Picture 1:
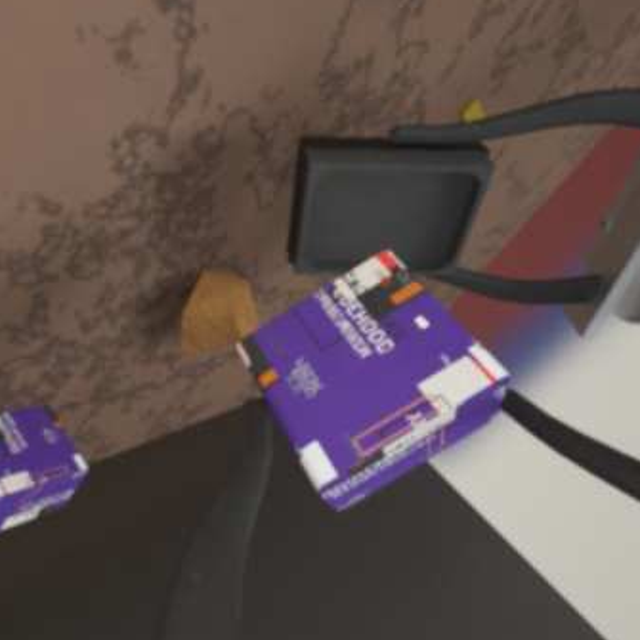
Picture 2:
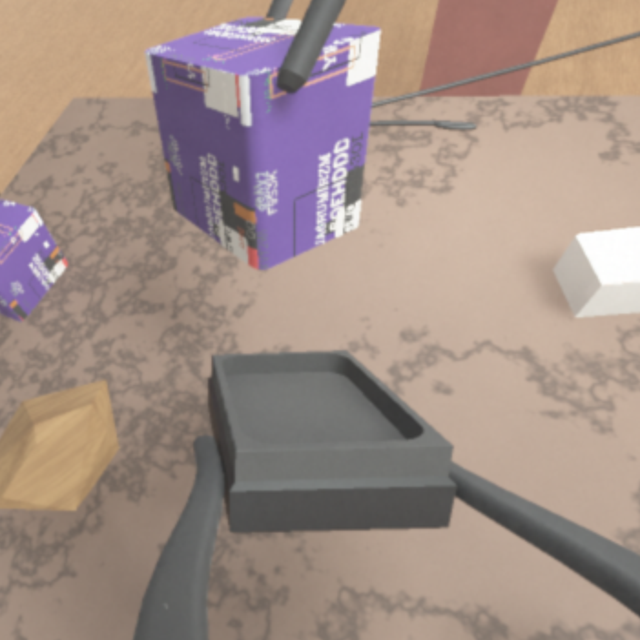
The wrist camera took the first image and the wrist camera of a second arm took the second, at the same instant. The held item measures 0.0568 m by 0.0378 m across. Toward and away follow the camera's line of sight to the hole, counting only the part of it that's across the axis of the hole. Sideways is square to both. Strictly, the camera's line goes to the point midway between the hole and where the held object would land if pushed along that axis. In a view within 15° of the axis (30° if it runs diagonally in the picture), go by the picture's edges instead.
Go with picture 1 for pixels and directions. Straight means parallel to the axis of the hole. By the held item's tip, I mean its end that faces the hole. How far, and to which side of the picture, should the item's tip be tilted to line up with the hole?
18° to the right
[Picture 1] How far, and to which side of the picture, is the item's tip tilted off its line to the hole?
18° to the left
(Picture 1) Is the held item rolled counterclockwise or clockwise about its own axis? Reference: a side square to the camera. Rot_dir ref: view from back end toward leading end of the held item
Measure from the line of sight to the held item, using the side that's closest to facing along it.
clockwise
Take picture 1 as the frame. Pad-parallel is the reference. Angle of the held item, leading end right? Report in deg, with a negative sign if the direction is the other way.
-23
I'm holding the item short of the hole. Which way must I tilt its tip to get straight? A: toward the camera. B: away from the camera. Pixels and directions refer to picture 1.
B
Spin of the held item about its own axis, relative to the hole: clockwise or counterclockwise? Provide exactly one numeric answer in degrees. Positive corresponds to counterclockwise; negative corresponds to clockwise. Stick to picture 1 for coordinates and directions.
+25
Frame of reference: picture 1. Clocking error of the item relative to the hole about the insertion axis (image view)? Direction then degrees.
CCW 25 deg
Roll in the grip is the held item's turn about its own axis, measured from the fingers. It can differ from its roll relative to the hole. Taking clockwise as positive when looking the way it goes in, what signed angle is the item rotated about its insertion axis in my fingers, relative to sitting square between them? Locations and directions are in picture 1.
-19°
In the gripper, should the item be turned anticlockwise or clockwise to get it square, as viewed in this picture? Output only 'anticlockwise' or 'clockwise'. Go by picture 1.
clockwise
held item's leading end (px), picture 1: [322, 324]
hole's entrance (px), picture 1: [387, 224]
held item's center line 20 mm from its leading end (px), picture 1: [355, 369]
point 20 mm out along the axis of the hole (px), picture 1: [400, 251]
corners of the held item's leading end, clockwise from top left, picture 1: [233, 343], [390, 246], [398, 307], [266, 387]
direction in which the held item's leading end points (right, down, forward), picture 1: [-0.40, -0.70, 0.59]
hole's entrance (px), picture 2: [304, 388]
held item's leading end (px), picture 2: [256, 214]
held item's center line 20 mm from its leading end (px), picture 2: [253, 154]
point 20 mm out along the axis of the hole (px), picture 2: [308, 325]
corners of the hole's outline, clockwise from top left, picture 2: [219, 356], [342, 352], [436, 439], [245, 444]
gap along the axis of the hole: 50 mm
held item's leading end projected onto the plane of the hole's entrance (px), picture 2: [253, 355]
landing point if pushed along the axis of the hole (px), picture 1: [305, 244]
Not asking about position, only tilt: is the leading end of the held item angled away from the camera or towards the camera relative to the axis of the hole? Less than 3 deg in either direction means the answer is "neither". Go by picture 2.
away
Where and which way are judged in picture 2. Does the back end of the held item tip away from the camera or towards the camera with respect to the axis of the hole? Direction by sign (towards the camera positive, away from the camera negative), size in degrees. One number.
+25
